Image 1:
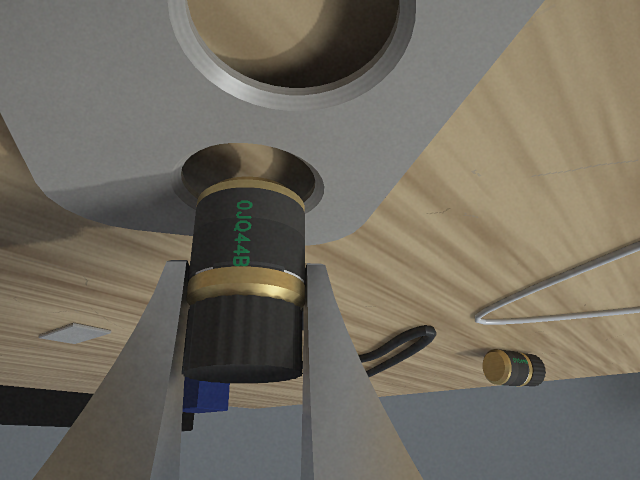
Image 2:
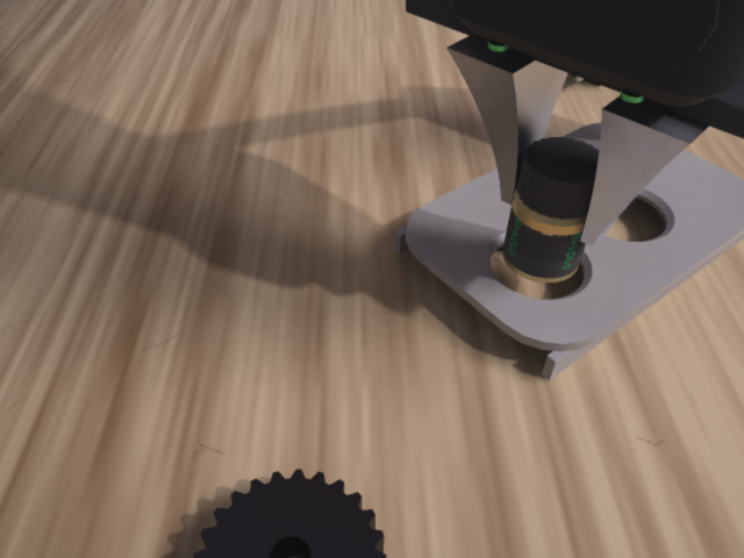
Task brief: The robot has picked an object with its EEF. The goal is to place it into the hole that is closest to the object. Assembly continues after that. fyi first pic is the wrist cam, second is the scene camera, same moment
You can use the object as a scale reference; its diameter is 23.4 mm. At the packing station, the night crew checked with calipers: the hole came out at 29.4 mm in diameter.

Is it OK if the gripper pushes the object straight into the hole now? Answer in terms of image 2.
Yes. It's lined up and straight, so slide it straight in.
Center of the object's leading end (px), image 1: (252, 200)
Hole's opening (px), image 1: (249, 189)
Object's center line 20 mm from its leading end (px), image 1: (247, 285)
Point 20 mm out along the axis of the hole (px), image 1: (243, 274)
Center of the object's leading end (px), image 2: (539, 260)
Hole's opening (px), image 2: (538, 262)
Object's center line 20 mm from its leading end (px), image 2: (552, 210)
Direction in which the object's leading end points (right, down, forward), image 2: [-0.01, 0.71, 0.70]
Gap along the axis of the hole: 2 mm
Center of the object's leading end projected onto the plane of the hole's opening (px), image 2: (537, 265)
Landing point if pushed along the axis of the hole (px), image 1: (252, 193)

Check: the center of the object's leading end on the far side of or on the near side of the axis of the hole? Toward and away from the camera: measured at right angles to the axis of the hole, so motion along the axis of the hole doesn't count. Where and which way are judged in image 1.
Far side
